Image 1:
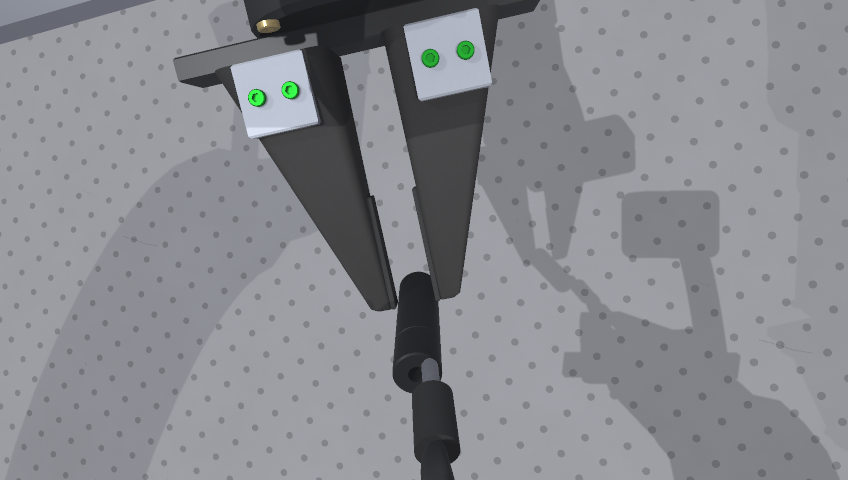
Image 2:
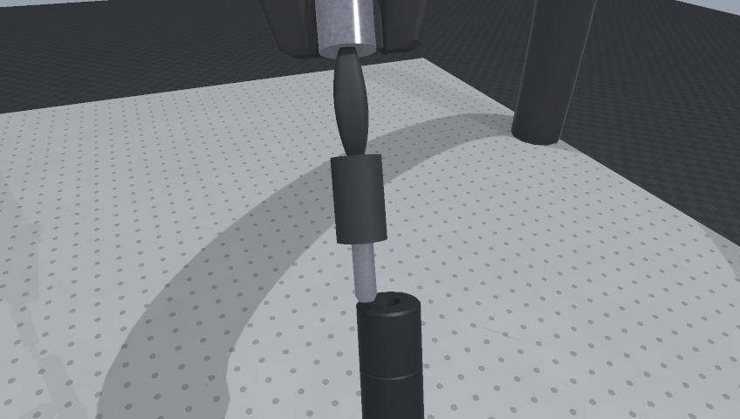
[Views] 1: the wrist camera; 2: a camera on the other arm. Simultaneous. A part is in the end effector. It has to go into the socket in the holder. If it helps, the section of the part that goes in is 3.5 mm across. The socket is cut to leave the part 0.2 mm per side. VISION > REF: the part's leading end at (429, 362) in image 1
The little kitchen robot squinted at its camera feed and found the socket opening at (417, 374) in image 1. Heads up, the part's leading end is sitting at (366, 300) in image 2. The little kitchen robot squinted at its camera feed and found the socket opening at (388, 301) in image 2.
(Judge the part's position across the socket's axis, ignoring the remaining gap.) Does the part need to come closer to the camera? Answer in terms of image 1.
No.
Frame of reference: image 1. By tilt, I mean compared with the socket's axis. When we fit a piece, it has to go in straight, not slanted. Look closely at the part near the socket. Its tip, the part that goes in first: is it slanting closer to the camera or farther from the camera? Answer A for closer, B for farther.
A
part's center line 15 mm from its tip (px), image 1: (434, 416)
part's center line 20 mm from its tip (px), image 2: (357, 176)
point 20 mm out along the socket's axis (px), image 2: (383, 184)
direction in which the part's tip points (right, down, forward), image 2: [0.07, 1.00, 0.07]
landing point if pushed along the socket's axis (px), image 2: (367, 310)
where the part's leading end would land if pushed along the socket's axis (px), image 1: (429, 358)
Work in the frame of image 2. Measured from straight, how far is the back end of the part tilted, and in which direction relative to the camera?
6°, away from the camera
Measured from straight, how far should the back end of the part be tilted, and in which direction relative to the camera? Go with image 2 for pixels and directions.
6°, toward the camera
